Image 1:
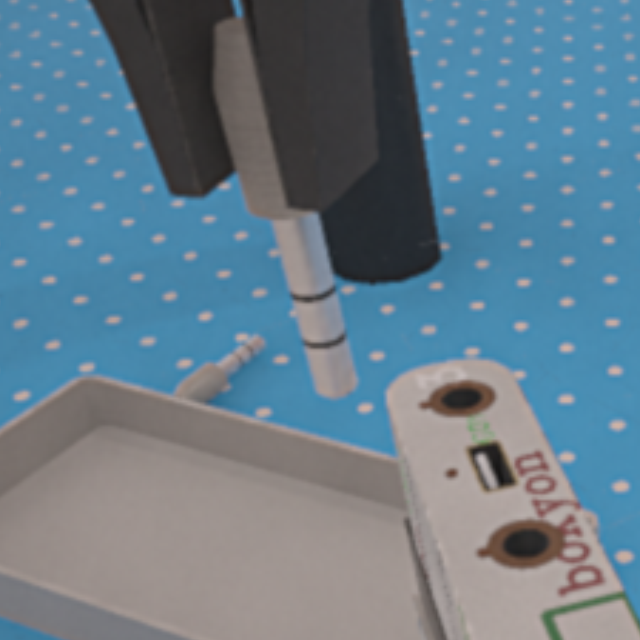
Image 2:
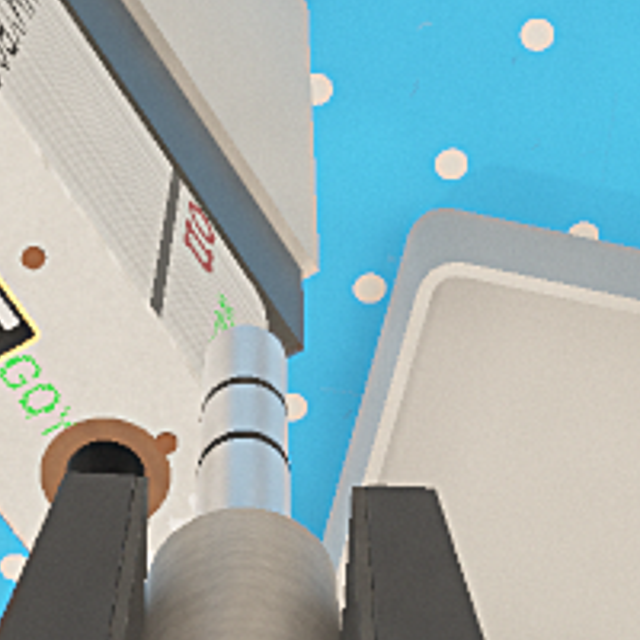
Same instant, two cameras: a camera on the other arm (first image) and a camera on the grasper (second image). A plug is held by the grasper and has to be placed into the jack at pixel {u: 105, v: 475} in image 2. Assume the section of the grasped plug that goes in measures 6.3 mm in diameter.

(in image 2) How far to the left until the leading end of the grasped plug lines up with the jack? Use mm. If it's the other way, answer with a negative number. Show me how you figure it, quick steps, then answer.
Tip at (245, 355), jack at (105, 475)
Gap along the axis ≈ 11.2 mm
Pushed straight in, it lands at (248, 291)
Its miss has a component of 119.6 px to the right
Scale that way ≈ 11.59 px/mm
Offset = 119.6 / 11.59 = 10.3 mm
Final answer: 10.3
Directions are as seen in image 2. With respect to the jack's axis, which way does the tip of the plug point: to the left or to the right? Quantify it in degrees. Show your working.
Tip at (245, 355)
30 mm back along its center line: (241, 590)
If it were straight, that would be at (234, 589)
The difference has a component of 7.0 px to the right
At about 16.08 px/mm, that's 7.0 / 16.08 = 0.4 mm
Its back end leans asin(0.4 / 30) = 1° that way, so its tip points to the left
Final answer: 1 degree left
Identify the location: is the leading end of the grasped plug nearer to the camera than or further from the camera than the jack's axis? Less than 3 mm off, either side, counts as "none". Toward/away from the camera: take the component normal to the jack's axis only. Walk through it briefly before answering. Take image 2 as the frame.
Image 2: tip at (245, 355), jack at (105, 475)
Image 1: tip at (337, 390), jack at (462, 398)
Let g be the gap along the axis, d the offset away from image 2's camera, and s the offset to the right in image 2
s ≈ 10.3 mm
In image 2 it looks -10.6 mm out along the axis: 0.54 g + 0.84 d - 0.05 s = -10.6
In image 1 it looks 3.5 mm out along the axis: 0.85 g + 0.45 d + 0.26 s = 3.5
Solving: g = 11.1 mm, d = -19.1 mm
Final answer: Nearer
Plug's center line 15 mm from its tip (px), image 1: (315, 301)
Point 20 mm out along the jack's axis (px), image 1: (445, 290)
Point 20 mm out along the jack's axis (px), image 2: (79, 619)
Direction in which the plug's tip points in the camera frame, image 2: [-0.04, -0.30, 0.95]
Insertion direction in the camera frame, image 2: [-0.02, -0.30, 0.95]
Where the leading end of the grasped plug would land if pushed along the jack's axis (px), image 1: (351, 450)
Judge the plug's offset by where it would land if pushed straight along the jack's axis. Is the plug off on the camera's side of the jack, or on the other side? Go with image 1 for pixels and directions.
the camera's side
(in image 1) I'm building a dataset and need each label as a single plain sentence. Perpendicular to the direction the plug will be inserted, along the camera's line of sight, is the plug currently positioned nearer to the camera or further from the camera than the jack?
It is positioned nearer to the camera.
